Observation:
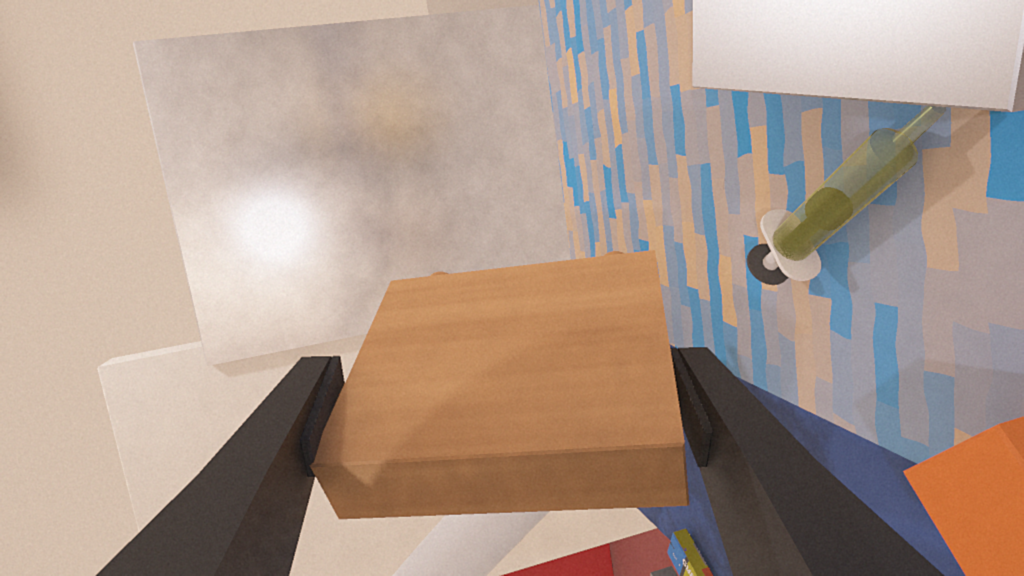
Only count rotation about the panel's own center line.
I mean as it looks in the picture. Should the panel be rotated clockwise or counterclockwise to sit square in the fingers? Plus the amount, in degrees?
Clockwise, 11°

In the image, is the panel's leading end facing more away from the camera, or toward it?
Away

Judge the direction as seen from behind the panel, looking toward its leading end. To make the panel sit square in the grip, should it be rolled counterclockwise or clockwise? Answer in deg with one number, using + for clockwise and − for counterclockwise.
11
